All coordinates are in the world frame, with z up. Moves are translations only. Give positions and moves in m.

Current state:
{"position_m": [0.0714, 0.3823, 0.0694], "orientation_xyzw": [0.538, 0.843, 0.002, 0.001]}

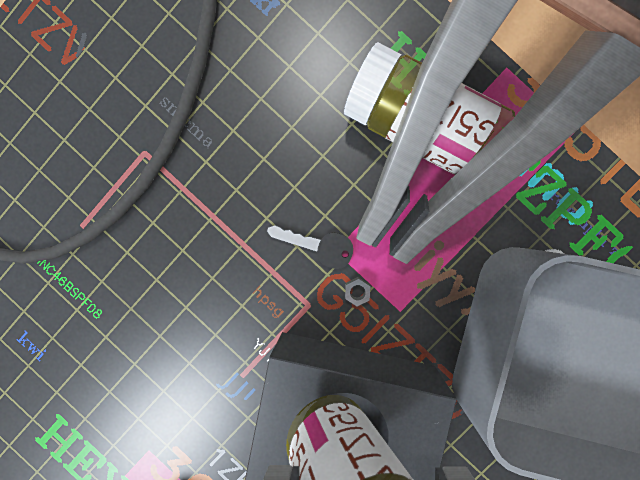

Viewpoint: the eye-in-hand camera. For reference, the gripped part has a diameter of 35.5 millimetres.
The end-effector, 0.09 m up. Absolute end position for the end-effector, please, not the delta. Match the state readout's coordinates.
[0.0714, 0.3823, 0.1594]

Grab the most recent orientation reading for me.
[0.538, 0.843, 0.002, 0.001]

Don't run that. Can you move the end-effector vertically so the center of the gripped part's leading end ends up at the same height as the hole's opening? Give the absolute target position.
[0.0714, 0.3823, 0.0597]
